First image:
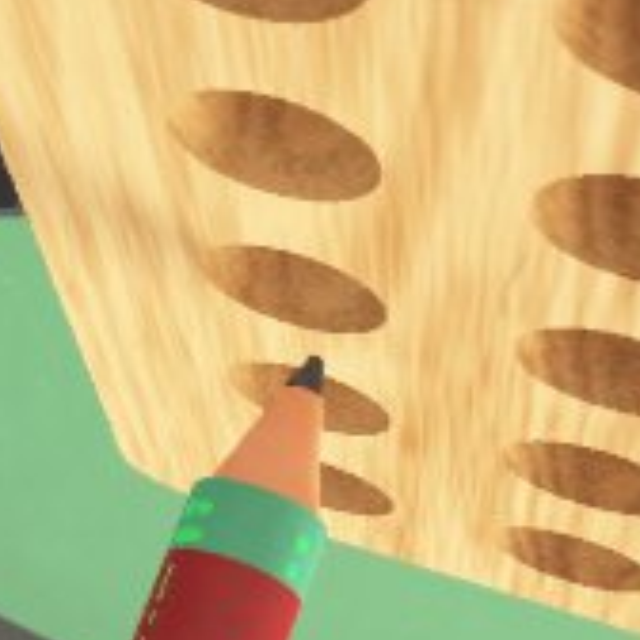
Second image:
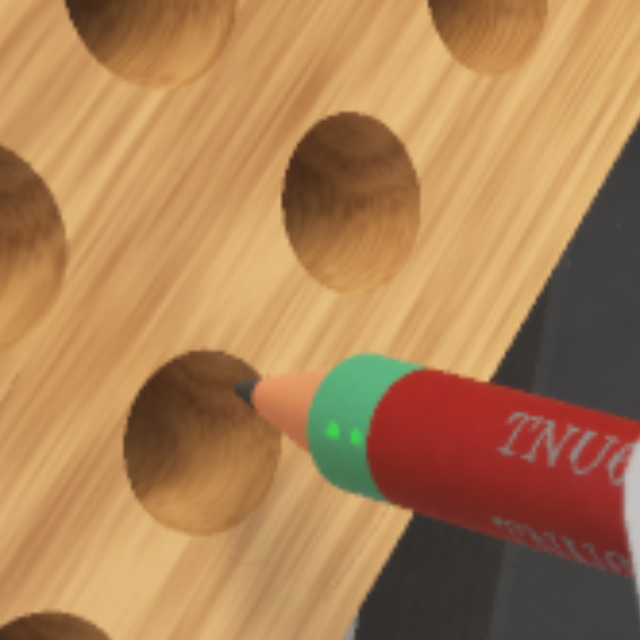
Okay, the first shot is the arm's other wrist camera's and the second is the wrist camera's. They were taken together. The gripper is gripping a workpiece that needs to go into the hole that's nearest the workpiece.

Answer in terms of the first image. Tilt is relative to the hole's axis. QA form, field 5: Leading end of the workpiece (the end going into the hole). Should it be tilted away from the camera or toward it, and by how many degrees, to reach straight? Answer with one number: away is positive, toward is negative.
-3°
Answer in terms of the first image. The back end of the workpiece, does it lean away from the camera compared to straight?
No
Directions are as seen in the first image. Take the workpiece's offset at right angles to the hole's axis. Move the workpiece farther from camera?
No
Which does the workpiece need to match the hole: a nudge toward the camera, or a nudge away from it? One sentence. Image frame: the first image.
It needs a nudge toward the camera.
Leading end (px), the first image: [316, 358]
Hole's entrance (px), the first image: [292, 290]
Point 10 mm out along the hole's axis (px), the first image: [248, 410]
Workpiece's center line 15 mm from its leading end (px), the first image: [249, 536]
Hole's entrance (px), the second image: [205, 443]
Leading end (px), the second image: [239, 388]
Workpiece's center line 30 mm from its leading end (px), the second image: [547, 474]
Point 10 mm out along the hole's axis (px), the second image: [303, 466]
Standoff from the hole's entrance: 3.3 mm
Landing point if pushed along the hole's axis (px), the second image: [207, 381]
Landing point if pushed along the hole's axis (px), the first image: [330, 319]
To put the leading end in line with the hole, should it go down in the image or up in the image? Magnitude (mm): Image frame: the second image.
Down, 4.6 mm
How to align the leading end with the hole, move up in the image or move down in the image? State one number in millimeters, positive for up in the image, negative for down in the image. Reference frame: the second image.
-4.6
